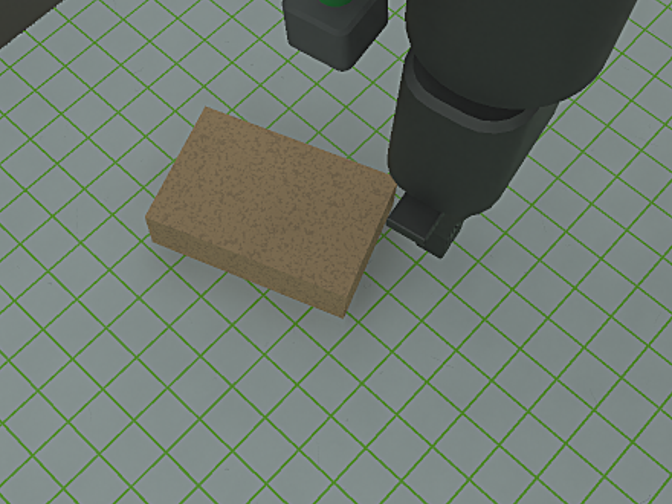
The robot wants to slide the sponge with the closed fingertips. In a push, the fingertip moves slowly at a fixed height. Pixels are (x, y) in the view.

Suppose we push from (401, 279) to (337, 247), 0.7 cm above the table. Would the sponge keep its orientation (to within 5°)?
Yes.
